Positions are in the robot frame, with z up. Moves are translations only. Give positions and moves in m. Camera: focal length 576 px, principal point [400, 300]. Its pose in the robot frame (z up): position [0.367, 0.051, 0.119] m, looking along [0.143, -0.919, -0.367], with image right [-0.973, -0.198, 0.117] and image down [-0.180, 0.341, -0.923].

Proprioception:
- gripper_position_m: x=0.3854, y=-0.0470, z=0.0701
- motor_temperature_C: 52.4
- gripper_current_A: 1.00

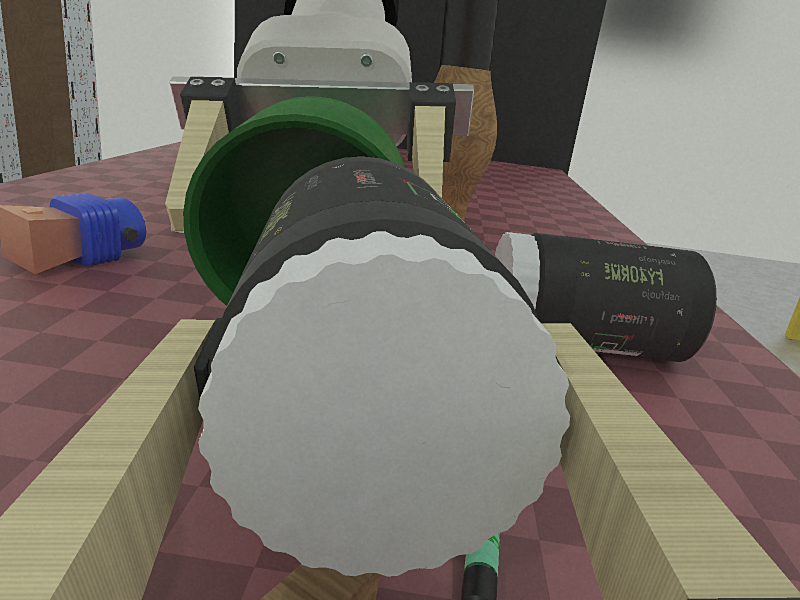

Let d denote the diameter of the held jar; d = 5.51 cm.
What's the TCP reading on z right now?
0.0701 m
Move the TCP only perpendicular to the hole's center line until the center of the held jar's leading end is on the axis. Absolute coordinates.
x=0.4029, y=-0.0426, z=0.0728
